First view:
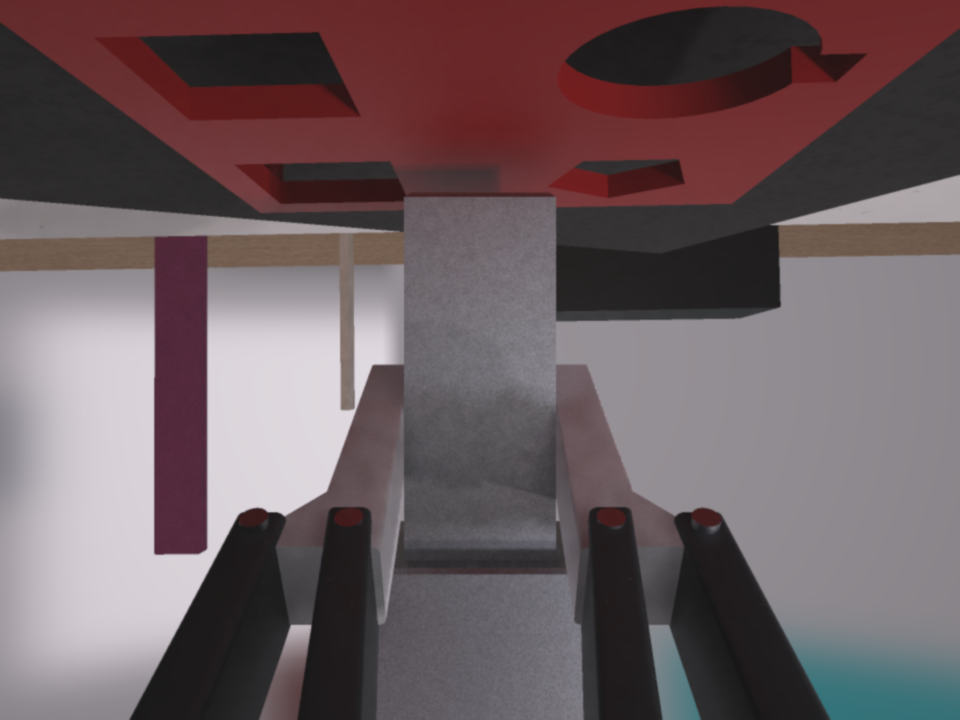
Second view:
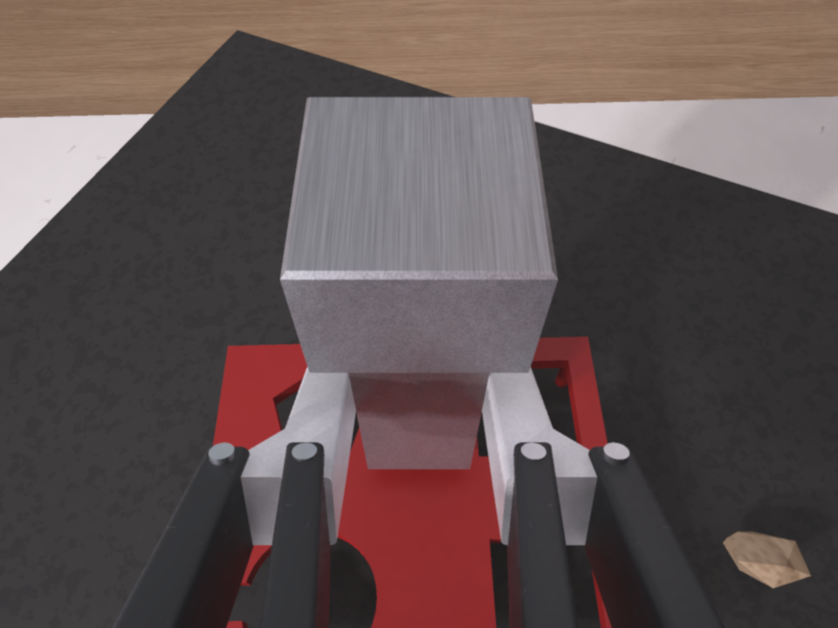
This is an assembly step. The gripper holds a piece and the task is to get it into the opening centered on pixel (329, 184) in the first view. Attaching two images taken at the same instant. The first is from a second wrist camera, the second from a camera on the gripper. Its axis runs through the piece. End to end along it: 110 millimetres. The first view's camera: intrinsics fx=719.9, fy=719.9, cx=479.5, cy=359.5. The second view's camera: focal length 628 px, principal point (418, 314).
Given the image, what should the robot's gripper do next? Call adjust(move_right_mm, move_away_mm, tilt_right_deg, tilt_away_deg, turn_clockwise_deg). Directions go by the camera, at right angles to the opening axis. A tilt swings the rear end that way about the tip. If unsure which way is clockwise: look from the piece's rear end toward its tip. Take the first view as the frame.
adjust(-35.1, 12.8, 1, -2, -1)
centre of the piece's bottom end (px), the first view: (479, 207)
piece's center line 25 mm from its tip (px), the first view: (479, 316)
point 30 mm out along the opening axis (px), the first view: (330, 308)
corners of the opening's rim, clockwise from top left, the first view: (233, 164), (390, 161), (409, 201), (280, 203)
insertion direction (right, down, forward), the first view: [-0.01, -1.00, 0.04]
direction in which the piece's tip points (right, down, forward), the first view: [0.00, -1.00, 0.00]
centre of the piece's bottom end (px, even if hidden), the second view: (419, 423)
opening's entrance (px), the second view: (525, 406)
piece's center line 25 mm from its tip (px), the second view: (419, 389)
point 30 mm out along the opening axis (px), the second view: (538, 367)
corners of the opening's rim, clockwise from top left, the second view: (471, 362), (568, 360), (583, 454), (478, 456)
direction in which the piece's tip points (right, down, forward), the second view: [0.00, 0.54, 0.84]
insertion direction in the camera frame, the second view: [0.01, 0.51, 0.86]
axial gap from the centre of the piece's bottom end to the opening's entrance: 8 mm
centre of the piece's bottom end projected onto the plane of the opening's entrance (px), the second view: (419, 432)
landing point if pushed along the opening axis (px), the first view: (479, 171)
